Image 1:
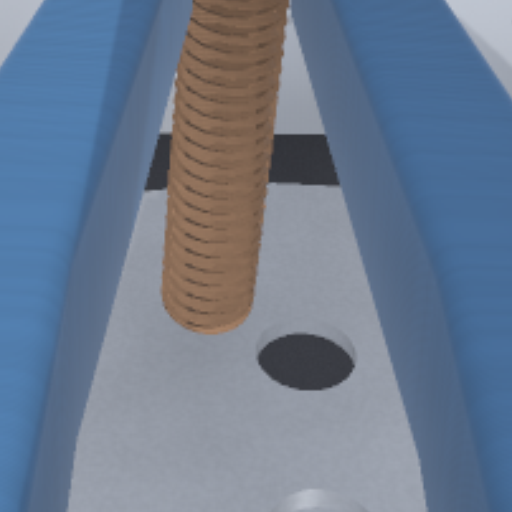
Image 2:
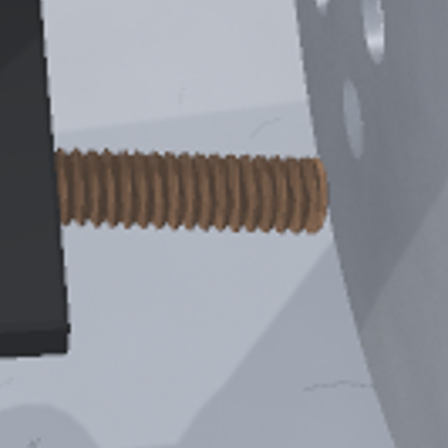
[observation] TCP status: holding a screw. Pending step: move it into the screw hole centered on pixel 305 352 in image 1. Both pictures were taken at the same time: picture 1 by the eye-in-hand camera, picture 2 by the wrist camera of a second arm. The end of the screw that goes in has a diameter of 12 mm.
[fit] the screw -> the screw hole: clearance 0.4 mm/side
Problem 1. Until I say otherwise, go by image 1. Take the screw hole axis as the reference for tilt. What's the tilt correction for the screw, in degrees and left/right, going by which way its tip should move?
5° right

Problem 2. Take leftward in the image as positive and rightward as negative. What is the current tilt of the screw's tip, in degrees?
5°

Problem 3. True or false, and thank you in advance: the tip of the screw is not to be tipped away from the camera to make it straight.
True

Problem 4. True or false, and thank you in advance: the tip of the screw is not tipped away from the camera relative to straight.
False
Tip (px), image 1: (207, 297)
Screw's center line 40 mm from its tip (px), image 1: (231, 41)
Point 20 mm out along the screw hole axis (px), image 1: (308, 215)
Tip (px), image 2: (317, 195)
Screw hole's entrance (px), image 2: (352, 118)
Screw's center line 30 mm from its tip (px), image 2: (120, 189)
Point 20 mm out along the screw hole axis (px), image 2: (225, 133)
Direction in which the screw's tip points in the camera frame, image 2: [0.99, 0.05, 0.16]
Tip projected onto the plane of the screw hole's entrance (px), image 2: (369, 189)
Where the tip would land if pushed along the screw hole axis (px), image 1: (207, 350)

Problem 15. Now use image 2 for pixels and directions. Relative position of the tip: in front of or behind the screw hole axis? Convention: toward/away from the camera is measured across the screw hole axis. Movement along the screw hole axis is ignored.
In front

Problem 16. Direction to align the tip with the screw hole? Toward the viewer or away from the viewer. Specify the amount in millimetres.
Away, 5.9 mm
